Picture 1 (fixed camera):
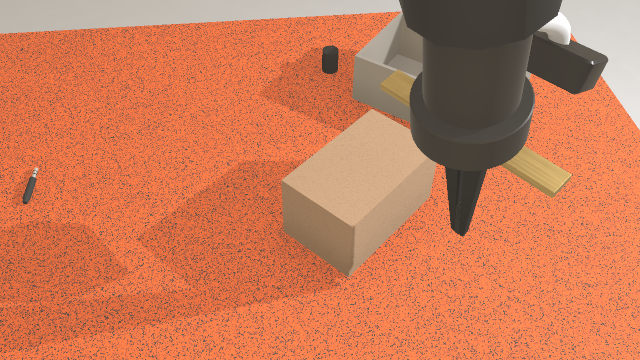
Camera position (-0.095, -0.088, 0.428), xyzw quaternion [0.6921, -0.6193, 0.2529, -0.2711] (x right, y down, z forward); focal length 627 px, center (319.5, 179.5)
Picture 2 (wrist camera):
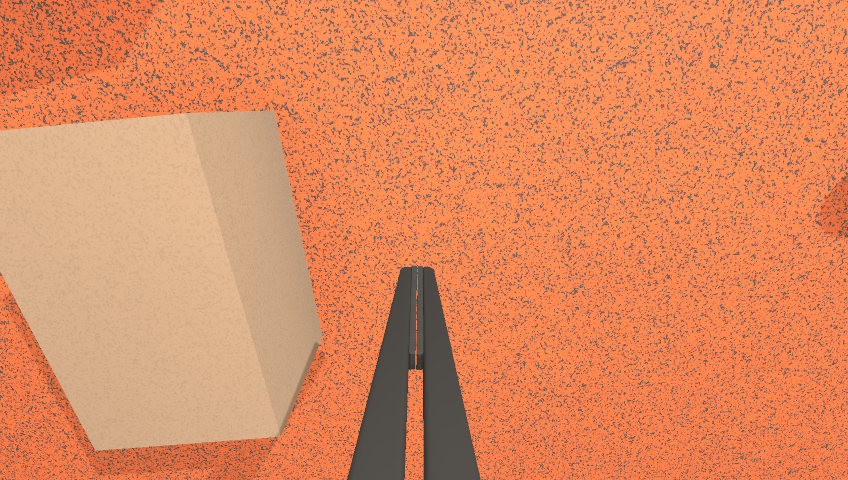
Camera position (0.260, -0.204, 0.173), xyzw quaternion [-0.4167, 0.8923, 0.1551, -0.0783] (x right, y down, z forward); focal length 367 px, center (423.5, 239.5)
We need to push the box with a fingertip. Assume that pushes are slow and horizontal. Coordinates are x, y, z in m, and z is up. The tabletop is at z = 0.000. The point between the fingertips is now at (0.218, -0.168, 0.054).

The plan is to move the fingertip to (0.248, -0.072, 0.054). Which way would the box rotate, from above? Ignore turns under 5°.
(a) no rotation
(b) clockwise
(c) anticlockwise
b

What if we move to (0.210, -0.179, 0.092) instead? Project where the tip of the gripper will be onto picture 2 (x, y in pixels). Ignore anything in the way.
(470, 331)

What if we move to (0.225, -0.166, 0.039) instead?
(403, 246)
